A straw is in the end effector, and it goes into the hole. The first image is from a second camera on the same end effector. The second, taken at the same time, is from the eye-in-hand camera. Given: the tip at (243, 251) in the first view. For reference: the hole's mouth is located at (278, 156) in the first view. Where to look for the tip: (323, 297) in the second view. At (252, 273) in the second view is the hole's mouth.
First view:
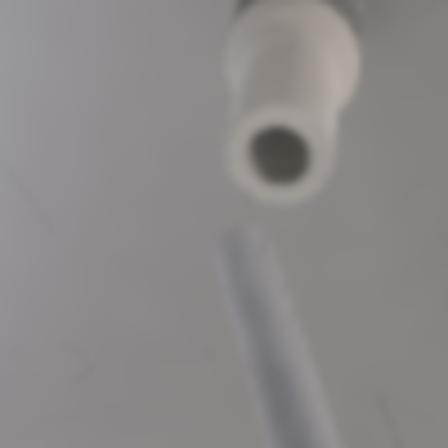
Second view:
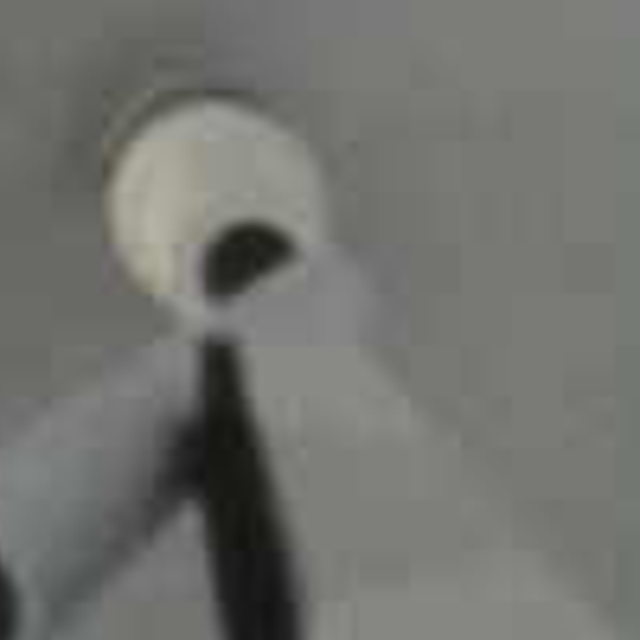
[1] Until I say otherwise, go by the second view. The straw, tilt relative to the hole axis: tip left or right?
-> right
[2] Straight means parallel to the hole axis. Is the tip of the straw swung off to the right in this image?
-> Yes.
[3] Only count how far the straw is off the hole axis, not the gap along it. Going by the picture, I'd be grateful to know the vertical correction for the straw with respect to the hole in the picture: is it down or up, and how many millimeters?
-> Down, 3 mm
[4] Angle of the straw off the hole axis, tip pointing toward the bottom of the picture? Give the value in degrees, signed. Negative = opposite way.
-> +5.4
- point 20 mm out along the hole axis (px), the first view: (270, 219)
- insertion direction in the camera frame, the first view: [-0.01, -0.63, 0.78]
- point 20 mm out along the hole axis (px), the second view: (275, 316)
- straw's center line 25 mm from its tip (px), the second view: (282, 330)
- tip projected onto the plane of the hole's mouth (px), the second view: (289, 246)
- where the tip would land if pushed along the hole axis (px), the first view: (256, 171)
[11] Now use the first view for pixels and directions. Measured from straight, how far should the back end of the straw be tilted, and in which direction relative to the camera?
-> 2.7°, toward the camera
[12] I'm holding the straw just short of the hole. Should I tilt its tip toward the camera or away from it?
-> Away from the camera.
